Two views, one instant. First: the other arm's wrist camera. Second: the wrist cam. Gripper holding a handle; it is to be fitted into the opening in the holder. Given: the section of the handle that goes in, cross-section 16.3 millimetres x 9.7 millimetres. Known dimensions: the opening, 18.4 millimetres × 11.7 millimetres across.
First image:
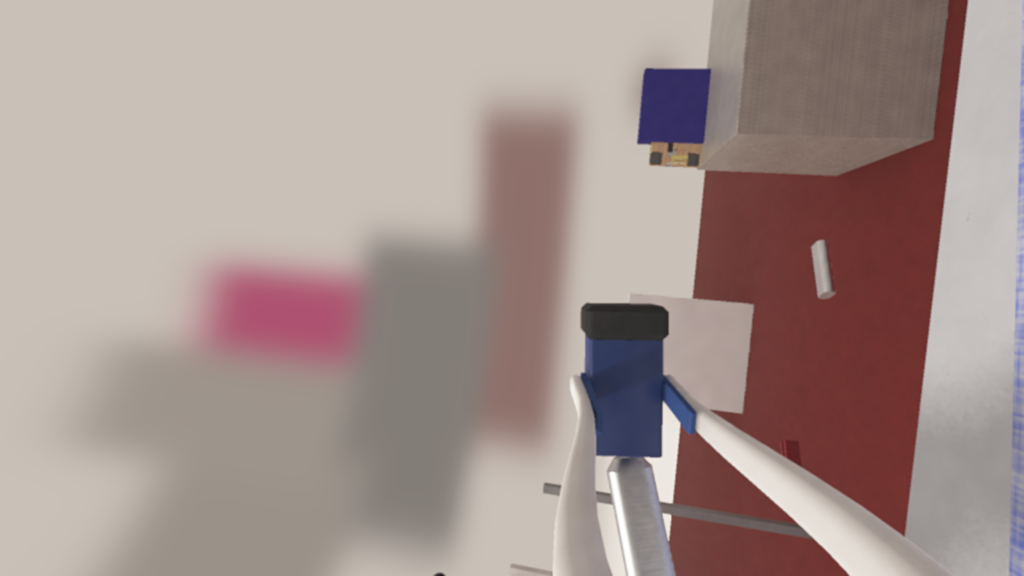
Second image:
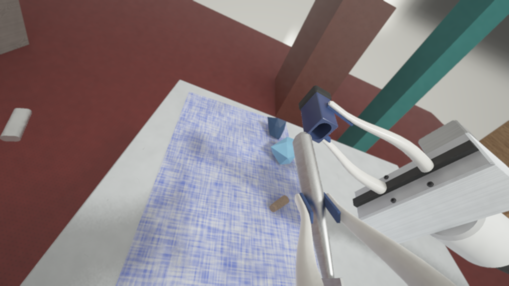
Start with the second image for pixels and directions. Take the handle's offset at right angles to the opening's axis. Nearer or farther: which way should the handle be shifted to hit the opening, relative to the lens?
Farther
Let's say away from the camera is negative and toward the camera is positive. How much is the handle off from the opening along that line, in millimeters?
+8 mm
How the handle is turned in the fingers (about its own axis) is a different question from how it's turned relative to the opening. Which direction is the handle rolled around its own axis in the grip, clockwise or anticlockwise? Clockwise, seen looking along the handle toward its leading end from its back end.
Clockwise
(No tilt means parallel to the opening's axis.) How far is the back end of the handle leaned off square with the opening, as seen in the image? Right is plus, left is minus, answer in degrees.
2.9°
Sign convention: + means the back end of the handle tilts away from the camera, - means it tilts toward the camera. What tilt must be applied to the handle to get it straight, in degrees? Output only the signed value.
-17.1
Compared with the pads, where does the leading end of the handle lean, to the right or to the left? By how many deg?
Left, 2.5°
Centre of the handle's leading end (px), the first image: (626, 456)
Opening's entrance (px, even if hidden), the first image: (621, 447)
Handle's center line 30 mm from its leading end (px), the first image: (645, 548)
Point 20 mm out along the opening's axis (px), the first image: (620, 509)
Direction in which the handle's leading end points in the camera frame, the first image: [-0.15, -0.96, 0.25]
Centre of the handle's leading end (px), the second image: (300, 135)
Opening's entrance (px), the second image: (320, 131)
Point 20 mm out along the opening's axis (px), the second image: (324, 150)
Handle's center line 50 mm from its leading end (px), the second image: (313, 202)
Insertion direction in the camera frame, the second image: [0.08, -0.69, 0.72]
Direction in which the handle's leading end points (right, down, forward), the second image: [-0.06, -0.86, 0.51]
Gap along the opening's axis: 9 mm
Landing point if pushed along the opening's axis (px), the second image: (299, 127)
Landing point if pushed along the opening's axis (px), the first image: (627, 431)
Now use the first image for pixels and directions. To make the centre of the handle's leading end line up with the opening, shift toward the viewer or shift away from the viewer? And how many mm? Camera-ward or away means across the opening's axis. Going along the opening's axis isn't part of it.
Toward, 17 mm
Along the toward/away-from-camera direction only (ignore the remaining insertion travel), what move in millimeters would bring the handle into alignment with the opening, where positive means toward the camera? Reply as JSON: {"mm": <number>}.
{"mm": 17}
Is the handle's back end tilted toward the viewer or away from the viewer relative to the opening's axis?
Toward
